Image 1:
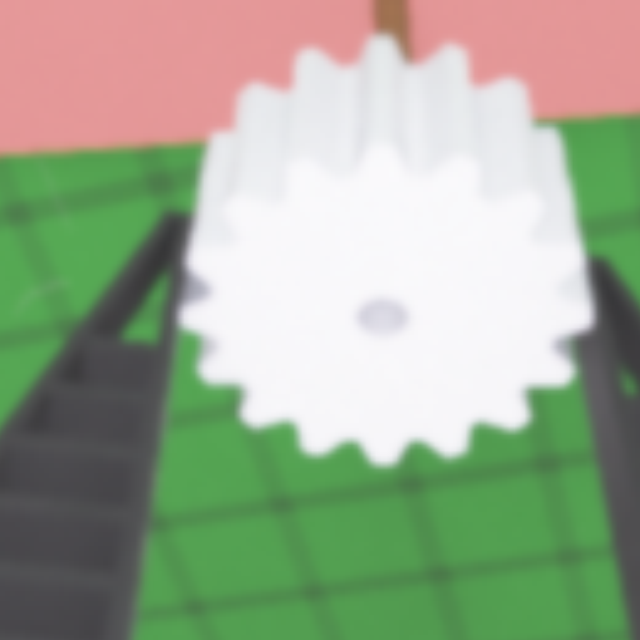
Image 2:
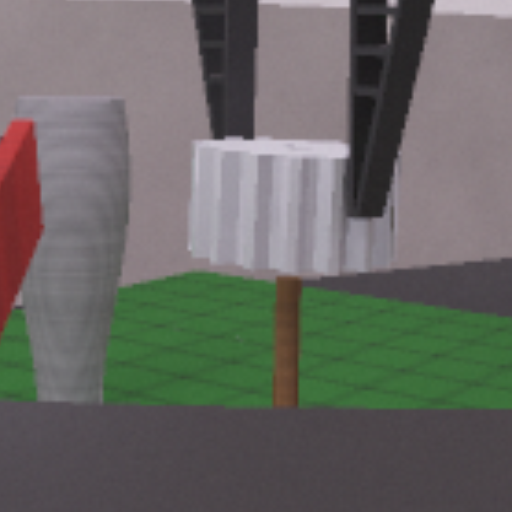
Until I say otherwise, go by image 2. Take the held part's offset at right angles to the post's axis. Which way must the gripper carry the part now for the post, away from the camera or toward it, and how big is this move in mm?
Away from the camera, 2.5 mm.
